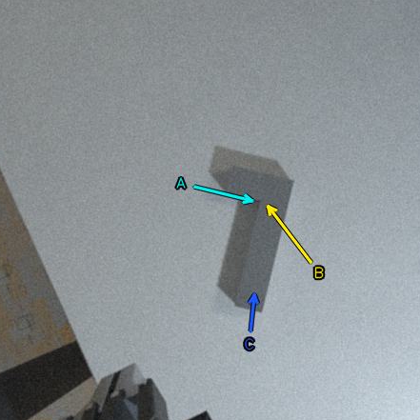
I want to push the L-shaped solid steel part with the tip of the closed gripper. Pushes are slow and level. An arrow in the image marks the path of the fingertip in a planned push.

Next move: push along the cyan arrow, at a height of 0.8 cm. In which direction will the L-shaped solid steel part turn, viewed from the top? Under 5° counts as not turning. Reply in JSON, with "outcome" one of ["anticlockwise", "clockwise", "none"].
{"outcome": "clockwise"}
